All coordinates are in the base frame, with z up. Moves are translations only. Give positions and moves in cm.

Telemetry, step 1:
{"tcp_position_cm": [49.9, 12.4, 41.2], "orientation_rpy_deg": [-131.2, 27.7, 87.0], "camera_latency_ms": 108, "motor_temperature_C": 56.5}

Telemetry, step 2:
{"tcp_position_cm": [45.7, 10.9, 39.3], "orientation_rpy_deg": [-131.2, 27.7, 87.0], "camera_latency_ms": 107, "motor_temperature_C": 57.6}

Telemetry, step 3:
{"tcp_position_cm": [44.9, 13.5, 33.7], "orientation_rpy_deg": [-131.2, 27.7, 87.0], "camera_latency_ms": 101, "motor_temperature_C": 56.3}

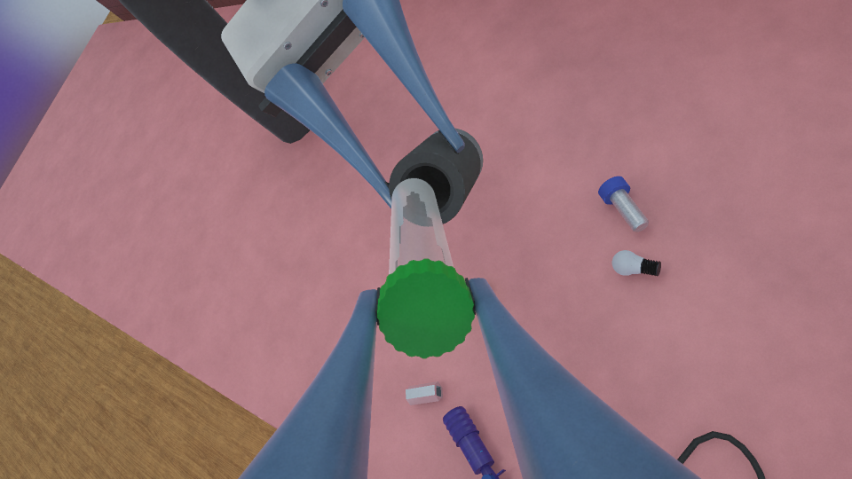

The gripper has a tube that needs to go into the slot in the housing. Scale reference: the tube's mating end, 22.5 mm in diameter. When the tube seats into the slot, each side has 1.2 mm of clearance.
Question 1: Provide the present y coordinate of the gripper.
13.5 cm
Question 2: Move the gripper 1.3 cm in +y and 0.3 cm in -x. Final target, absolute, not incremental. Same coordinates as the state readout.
[44.6, 14.8, 33.7]
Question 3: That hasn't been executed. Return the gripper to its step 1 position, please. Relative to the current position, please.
[5.0, -1.1, 7.5]
